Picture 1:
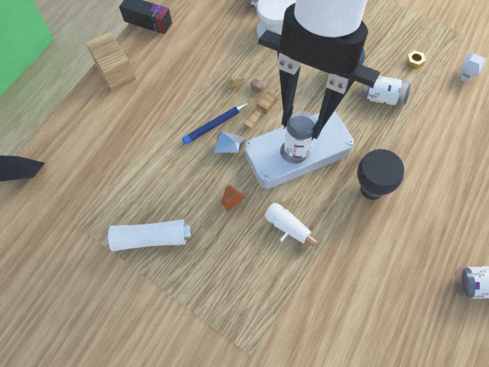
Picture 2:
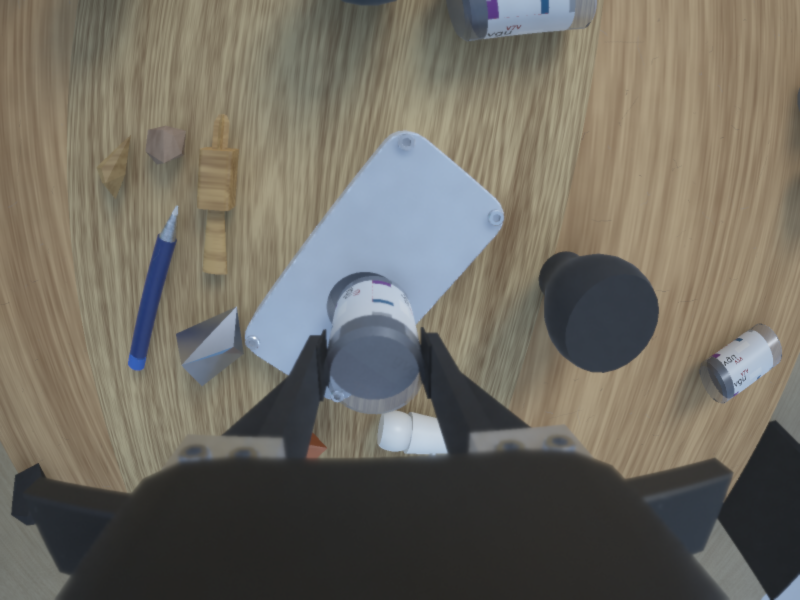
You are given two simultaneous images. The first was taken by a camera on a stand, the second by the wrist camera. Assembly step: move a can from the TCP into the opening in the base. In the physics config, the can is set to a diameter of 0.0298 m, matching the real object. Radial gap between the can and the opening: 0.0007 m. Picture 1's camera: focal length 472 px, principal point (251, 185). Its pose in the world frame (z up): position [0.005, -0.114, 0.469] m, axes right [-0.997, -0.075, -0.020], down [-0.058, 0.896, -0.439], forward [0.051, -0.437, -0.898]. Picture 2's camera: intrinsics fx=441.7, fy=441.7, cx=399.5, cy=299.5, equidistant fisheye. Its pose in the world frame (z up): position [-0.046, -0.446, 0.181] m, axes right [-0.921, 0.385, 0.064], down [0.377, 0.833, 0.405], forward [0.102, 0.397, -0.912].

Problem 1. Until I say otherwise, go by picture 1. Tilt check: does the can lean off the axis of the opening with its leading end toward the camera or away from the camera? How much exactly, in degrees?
4° toward
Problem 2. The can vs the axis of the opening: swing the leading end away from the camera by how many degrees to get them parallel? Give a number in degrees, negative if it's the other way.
4
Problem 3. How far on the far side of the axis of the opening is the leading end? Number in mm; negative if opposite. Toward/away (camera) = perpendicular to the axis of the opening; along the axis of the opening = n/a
-0.6
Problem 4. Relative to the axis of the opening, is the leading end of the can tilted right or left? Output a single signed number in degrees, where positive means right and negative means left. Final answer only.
-1
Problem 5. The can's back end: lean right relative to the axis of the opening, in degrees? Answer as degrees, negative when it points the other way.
1
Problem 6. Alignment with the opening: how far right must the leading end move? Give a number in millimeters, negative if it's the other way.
-3.4
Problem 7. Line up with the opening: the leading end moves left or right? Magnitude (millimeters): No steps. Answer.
3.4 mm left
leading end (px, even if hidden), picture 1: (297, 150)
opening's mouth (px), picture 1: (294, 151)
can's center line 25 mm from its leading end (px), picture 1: (299, 137)
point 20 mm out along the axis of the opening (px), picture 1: (295, 141)
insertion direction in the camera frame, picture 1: [0.02, 0.44, 0.90]
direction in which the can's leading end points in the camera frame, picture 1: [-0.01, 0.49, 0.87]
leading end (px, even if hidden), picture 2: (373, 310)
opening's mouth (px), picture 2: (364, 307)
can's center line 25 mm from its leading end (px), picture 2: (373, 336)
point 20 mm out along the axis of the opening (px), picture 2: (364, 331)
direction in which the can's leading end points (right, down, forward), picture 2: [-0.06, -0.34, 0.94]
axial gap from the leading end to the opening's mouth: 3.4 mm
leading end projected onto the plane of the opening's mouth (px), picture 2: (373, 306)
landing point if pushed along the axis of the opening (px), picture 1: (297, 152)
